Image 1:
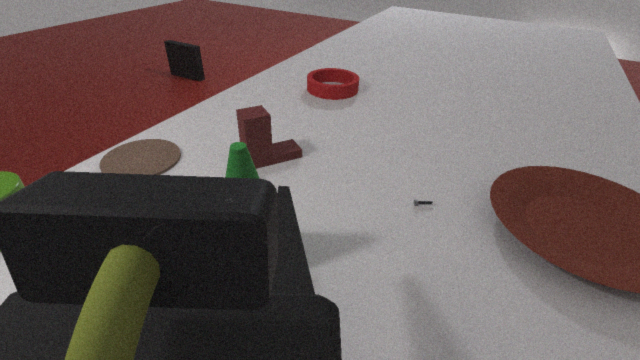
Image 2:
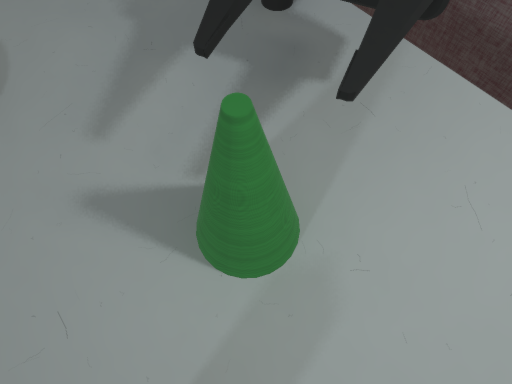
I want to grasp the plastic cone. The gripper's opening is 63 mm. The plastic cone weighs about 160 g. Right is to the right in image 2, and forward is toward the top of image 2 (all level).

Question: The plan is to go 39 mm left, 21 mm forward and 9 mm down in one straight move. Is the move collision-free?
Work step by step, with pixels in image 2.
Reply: Path of the gripper's tip: (268, 73) to (188, 57)
Height above the table: 106 mm to 97 mm
Nothing is in the way.
Answer: Yes.
